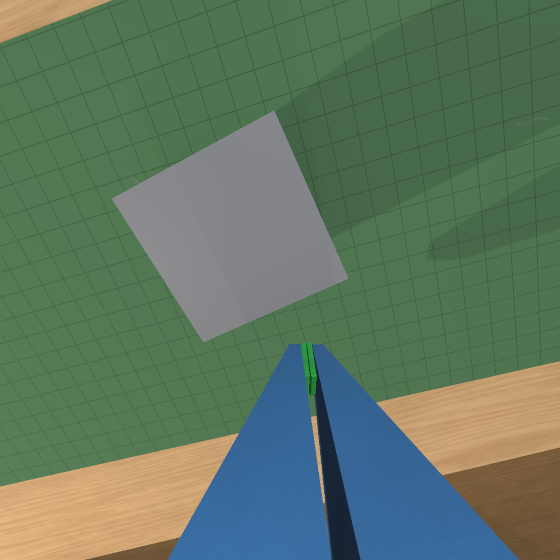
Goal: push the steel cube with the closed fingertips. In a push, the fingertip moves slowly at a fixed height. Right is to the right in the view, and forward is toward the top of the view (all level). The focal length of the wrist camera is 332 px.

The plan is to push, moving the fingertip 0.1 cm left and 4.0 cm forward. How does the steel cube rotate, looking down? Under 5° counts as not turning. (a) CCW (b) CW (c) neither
a

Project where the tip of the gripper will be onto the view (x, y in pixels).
[304, 250]

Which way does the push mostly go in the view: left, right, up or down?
up

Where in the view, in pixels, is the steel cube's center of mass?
[244, 224]

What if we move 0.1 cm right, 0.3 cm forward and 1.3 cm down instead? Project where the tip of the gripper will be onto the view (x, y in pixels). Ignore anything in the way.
[305, 328]

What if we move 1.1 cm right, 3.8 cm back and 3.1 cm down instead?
[320, 383]

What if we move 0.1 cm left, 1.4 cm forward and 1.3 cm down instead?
[303, 304]

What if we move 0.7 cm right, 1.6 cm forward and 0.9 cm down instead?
[324, 304]

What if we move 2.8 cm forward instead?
[307, 282]

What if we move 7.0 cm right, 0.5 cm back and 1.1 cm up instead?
[501, 381]
